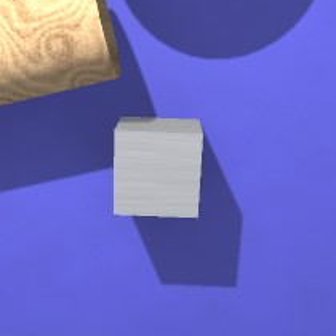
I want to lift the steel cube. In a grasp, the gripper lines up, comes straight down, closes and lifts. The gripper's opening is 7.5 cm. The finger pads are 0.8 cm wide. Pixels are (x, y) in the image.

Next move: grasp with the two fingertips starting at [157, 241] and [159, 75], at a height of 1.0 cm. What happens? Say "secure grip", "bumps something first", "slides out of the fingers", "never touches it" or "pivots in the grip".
secure grip
